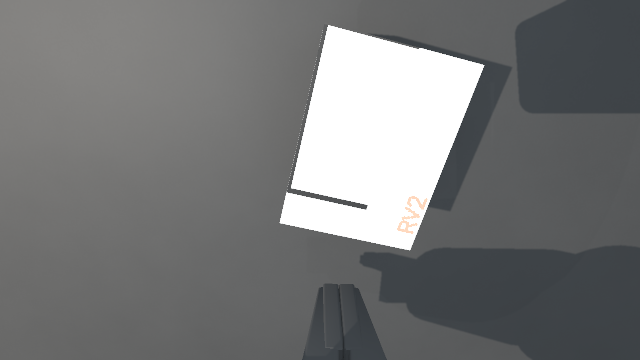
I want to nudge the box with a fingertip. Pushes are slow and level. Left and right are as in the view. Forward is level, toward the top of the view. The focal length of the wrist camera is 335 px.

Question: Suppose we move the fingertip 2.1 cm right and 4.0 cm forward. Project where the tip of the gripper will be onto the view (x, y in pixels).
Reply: (395, 203)

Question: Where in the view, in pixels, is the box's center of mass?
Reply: (364, 134)

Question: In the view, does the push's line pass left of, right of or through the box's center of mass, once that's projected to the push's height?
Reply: Right of it

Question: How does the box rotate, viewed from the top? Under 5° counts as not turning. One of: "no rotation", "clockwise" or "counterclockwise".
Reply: counterclockwise

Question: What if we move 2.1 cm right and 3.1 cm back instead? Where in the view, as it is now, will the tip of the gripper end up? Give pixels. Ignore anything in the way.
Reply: (384, 345)

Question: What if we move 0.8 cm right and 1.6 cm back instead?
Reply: (356, 320)

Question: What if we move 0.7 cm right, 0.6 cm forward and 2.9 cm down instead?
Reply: (349, 241)

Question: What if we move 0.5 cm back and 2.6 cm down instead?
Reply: (335, 263)
